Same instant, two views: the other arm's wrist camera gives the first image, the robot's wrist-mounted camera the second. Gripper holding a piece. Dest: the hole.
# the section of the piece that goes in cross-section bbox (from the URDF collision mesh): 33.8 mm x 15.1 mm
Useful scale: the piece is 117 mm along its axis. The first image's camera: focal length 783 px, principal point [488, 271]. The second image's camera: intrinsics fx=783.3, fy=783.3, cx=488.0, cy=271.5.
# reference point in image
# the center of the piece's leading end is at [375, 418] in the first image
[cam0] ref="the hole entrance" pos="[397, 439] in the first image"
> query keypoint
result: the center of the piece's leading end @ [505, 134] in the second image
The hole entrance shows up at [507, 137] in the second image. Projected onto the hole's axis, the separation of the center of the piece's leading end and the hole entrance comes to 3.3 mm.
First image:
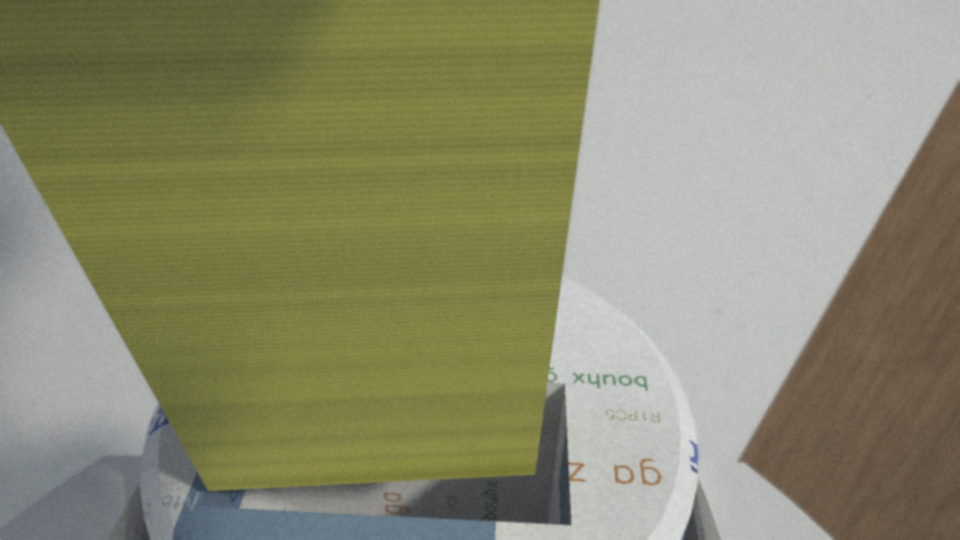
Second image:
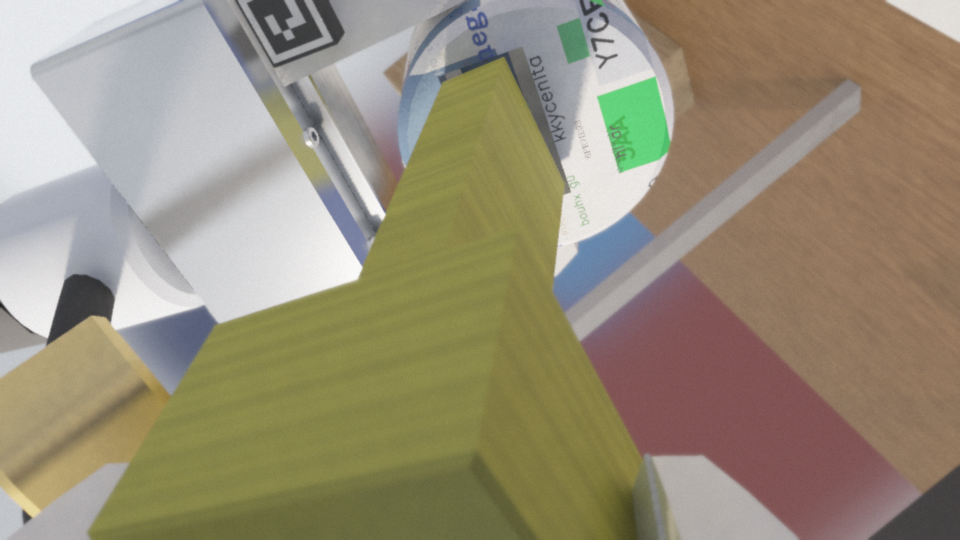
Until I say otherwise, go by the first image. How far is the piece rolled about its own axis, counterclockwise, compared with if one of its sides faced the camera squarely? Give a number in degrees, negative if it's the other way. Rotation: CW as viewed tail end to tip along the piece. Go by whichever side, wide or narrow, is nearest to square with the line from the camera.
-10
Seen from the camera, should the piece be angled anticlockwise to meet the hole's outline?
No
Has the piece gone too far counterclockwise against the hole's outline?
Yes
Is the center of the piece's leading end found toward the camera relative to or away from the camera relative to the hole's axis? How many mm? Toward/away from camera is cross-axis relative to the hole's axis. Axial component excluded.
away, 0.5 mm
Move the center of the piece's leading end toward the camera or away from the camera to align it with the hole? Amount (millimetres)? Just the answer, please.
toward, 0.5 mm
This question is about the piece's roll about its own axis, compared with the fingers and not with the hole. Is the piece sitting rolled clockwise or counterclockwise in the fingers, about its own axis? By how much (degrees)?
counterclockwise, 27°
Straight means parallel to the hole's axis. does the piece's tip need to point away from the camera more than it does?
no
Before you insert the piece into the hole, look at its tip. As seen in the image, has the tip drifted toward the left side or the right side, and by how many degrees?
The right side, 2 degrees
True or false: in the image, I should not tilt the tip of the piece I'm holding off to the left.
False
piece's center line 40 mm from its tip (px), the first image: [325, 132]
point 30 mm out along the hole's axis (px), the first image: [381, 221]
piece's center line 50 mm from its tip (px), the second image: [472, 266]
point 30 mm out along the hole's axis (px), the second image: [515, 199]
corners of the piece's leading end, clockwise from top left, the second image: [442, 82], [504, 56], [564, 184], [507, 203]
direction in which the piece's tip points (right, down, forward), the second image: [0.14, -0.61, 0.78]
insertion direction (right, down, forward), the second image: [-0.03, -0.56, 0.83]
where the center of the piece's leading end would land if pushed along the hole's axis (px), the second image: [504, 128]
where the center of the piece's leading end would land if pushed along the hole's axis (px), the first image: [377, 438]
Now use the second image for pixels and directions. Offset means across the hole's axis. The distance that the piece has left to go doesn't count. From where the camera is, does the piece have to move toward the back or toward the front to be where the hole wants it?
back
